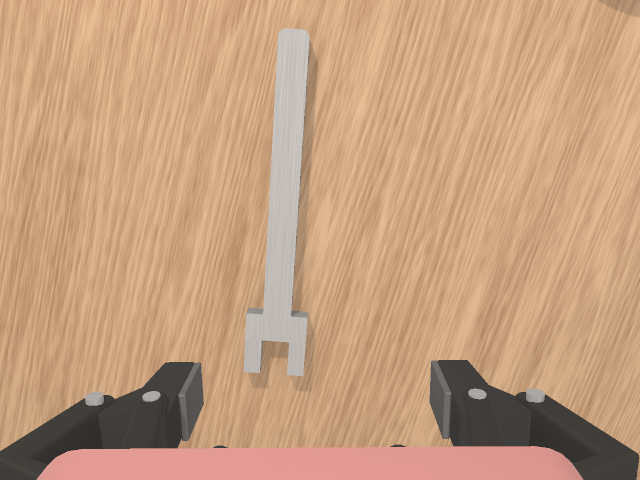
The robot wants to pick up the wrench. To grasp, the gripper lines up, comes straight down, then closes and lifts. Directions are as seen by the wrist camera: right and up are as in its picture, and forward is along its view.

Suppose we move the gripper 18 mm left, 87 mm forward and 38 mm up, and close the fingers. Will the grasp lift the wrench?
No

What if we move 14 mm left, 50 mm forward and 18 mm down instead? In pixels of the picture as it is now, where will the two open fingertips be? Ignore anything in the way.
(194, 393) and (370, 392)

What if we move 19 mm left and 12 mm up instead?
(141, 344) and (368, 342)
